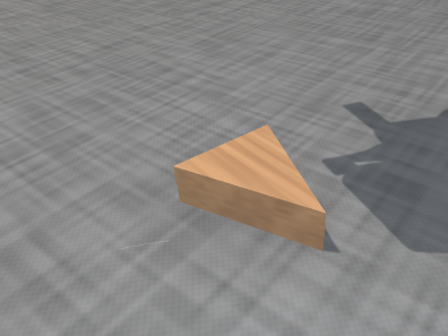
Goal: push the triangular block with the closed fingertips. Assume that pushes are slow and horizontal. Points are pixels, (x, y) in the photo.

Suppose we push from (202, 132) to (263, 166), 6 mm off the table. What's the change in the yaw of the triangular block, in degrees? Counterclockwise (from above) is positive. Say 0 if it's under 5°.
-29
